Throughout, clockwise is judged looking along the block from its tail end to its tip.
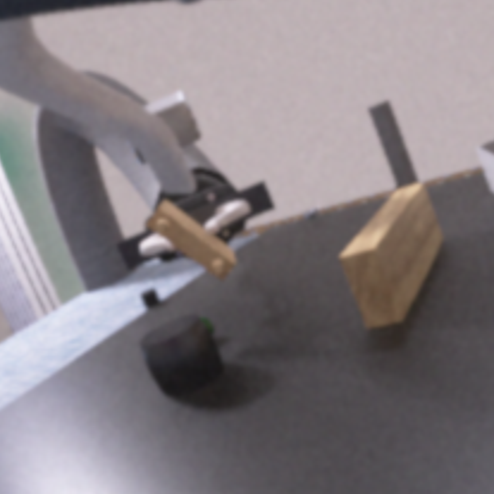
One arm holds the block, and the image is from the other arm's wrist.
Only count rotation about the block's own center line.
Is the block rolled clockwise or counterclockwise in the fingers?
clockwise
